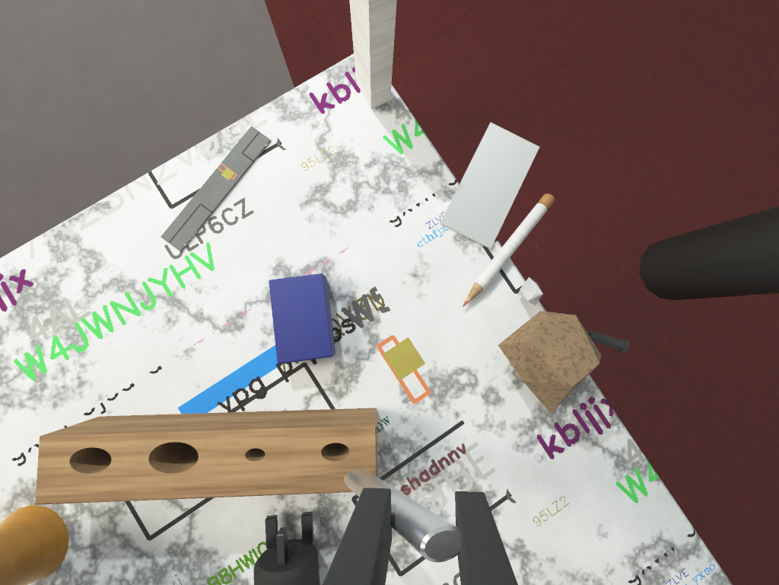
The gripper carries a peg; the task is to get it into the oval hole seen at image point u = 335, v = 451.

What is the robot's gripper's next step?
Swing the peg's tail end 15 degrees left and 15 degrees farther from the camera, pivoting on its leading end. Shift the peg 14.1 mm left and 6.5 mm closer to the camera. Then guide it straight in.
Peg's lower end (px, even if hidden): (356, 477)
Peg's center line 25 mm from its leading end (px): (371, 488)
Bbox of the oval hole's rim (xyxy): [321, 442, 349, 461]
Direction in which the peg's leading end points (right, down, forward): [-0.35, 0.27, 0.90]
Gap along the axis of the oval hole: 10.6 mm
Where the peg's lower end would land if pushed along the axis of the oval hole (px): (358, 469)
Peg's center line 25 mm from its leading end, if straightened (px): (353, 502)
